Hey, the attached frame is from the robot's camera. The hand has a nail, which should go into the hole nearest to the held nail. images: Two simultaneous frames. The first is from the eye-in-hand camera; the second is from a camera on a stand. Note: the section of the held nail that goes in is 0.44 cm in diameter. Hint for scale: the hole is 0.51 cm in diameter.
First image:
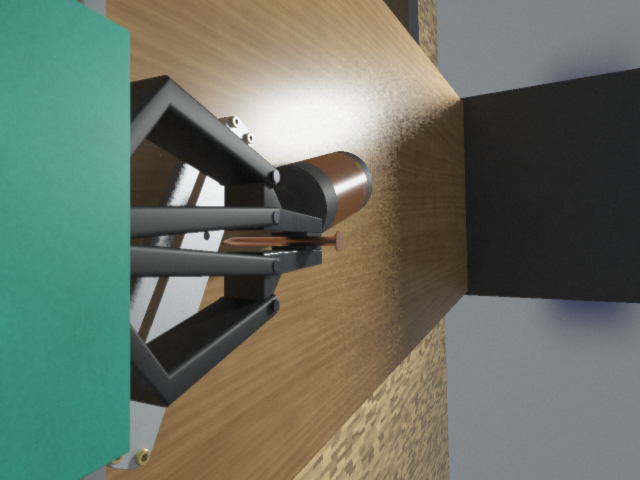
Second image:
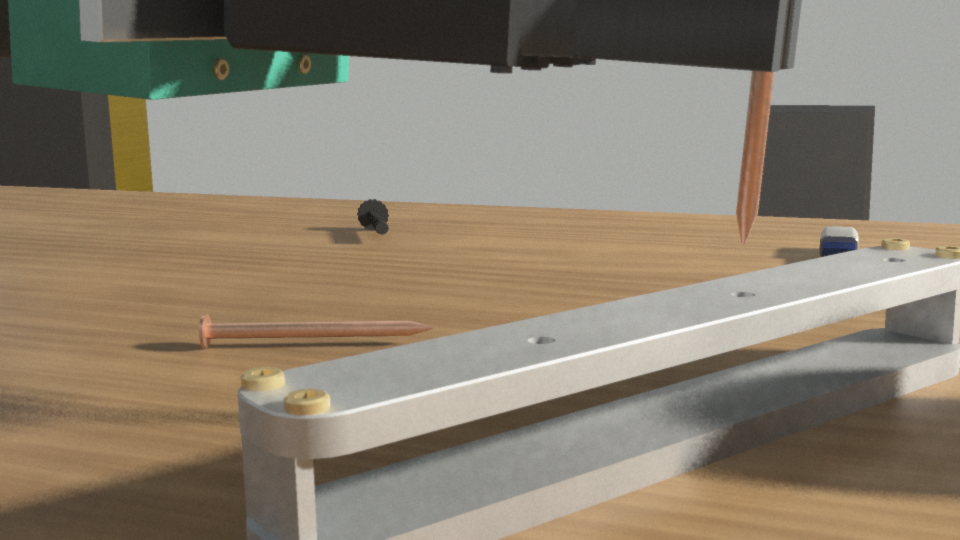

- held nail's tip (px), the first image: (223, 241)
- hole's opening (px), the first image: (206, 235)
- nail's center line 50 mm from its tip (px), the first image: (309, 241)
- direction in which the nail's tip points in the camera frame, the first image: [-0.91, 0.00, 0.41]
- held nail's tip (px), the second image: (743, 244)
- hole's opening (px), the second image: (742, 294)
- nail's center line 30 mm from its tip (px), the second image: (759, 101)
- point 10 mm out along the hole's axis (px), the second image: (744, 248)
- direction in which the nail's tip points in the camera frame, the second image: [-0.05, 0.97, 0.25]
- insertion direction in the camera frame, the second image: [0.02, 0.98, 0.20]
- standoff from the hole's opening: 11.5 mm
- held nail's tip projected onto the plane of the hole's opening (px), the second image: (741, 297)
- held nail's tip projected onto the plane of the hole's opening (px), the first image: (207, 241)
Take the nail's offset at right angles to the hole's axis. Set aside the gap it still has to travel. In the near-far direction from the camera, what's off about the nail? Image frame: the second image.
It's too near the camera.
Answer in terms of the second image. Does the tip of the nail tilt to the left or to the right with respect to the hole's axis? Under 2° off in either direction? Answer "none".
left
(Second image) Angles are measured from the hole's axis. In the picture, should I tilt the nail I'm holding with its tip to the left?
No
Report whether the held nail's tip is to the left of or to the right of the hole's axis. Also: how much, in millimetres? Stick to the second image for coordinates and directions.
left, 0.3 mm
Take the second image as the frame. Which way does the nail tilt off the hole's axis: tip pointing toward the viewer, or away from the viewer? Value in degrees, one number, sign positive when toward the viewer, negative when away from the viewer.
-2
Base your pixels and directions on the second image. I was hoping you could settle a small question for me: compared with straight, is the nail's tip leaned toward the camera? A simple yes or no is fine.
No
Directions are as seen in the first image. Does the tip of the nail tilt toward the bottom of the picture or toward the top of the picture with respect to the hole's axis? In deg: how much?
up, 1°
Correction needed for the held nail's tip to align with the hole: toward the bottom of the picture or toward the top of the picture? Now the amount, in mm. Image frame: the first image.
up, 3.1 mm
